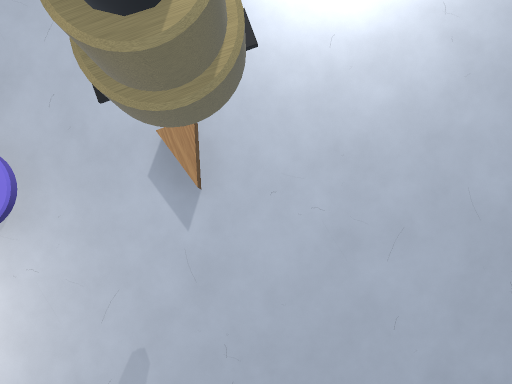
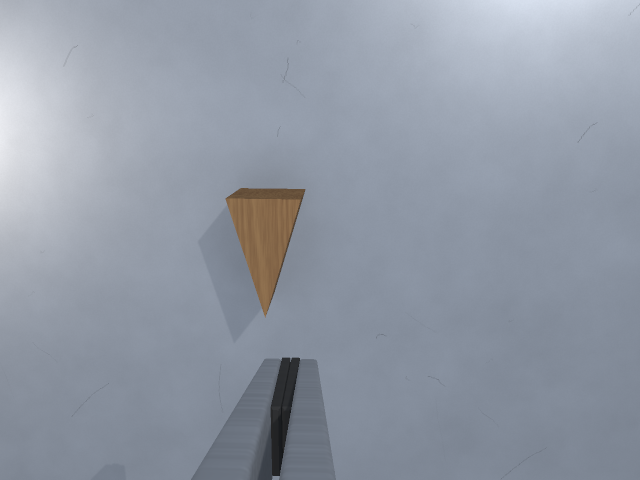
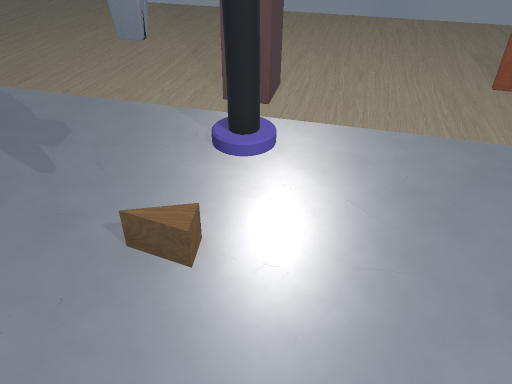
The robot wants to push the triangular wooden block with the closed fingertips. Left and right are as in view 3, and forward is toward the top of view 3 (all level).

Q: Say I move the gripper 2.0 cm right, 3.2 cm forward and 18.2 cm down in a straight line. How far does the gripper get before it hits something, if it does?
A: About 16.5 cm
